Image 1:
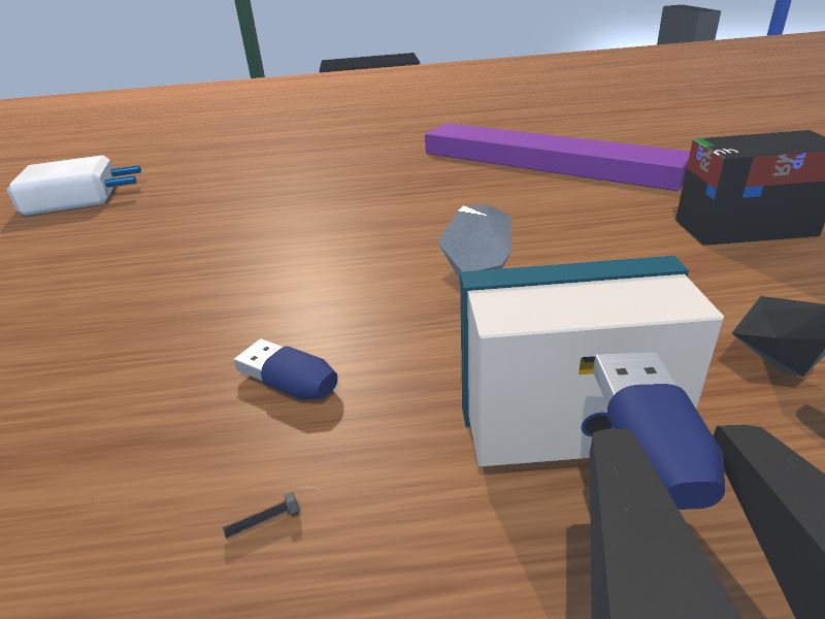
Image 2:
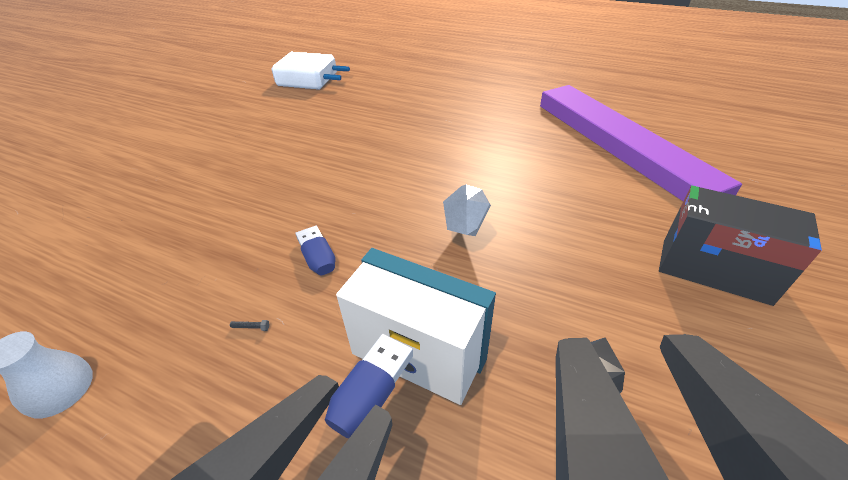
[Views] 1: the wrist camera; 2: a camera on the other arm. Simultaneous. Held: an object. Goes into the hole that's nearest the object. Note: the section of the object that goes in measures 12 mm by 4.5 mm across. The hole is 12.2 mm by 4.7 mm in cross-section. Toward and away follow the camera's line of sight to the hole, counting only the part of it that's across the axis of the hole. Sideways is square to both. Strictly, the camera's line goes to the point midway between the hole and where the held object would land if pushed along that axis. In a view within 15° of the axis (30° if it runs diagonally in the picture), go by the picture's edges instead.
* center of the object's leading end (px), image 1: (624, 361)
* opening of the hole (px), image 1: (608, 363)
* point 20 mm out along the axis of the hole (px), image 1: (646, 433)
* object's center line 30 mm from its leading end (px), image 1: (687, 484)
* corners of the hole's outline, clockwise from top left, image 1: (580, 357), (639, 352), (635, 370), (578, 374)
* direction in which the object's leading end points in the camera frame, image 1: [0.00, -0.55, 0.84]
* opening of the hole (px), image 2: (404, 339)
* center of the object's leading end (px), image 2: (397, 344)
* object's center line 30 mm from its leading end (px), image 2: (341, 422)
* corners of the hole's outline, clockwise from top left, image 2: (388, 329), (419, 342), (420, 350), (389, 336)
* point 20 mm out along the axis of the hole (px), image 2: (373, 387)
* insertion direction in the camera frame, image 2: [0.46, -0.63, 0.63]
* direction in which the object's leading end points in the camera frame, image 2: [0.50, -0.61, 0.61]
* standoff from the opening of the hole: 5.1 mm
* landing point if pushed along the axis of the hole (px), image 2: (405, 332)
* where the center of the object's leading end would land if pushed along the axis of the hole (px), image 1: (615, 346)
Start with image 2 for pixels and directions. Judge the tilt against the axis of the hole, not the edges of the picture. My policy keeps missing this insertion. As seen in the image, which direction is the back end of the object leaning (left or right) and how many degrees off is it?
Left, 2.5 degrees
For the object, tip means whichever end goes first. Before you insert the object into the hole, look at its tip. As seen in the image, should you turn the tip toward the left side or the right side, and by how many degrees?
The left side, 2.5 degrees
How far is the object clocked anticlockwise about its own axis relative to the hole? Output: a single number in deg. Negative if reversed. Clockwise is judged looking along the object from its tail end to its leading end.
-0.9
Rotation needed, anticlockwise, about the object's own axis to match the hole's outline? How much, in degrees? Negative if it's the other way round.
0.9
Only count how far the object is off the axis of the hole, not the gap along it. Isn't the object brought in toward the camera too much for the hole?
Yes
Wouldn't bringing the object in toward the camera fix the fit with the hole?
No
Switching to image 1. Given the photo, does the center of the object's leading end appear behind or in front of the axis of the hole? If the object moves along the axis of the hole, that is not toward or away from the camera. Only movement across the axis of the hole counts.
in front
